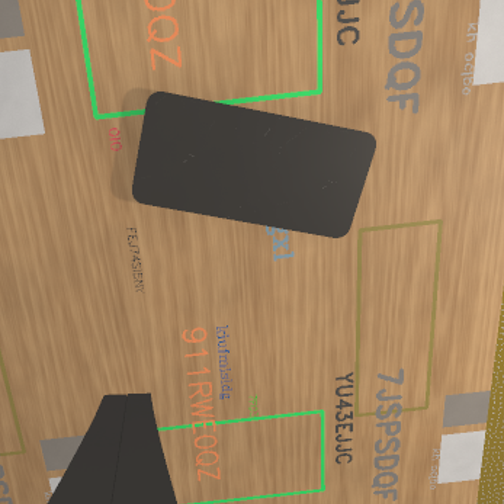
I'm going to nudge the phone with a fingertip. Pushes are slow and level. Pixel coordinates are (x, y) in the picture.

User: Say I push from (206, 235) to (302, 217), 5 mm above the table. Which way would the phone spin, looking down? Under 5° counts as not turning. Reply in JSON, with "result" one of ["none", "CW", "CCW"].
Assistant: {"result": "CCW"}
